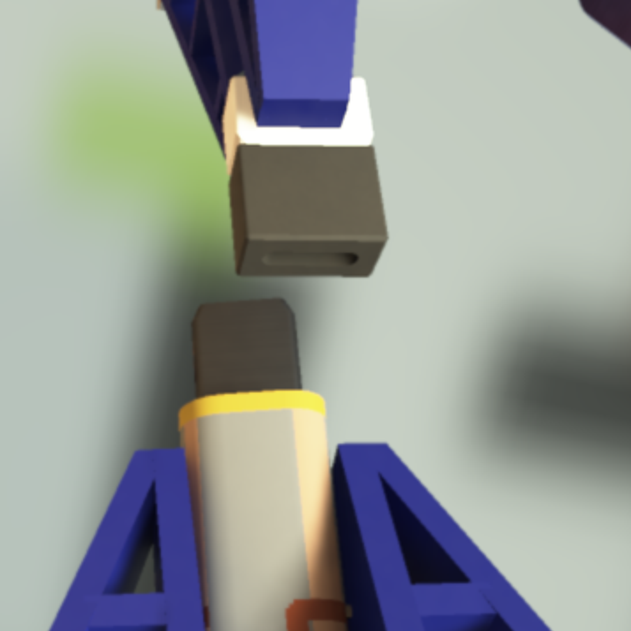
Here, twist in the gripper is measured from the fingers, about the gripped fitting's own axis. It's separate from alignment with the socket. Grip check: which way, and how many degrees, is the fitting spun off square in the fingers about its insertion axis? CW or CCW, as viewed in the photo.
CCW 6°

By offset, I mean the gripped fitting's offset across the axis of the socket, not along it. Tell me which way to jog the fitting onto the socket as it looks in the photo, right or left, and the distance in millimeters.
Right, 7 millimeters

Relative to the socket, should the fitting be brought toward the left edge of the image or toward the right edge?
It should be brought toward the right edge.

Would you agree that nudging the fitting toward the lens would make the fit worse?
Yes

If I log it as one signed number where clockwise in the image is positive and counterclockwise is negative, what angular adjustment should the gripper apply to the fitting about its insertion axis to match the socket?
8°

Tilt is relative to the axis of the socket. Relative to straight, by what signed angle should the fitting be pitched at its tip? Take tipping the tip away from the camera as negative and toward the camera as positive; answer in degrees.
-6°
